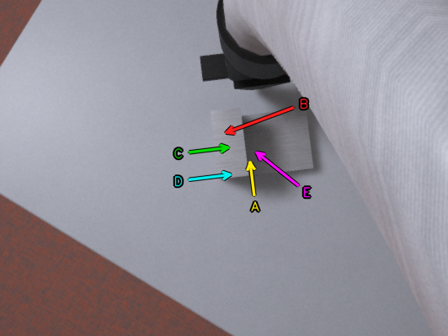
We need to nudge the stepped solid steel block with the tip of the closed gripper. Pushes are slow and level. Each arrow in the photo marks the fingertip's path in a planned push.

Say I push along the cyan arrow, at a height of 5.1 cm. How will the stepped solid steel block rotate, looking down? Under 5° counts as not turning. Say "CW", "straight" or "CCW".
CCW
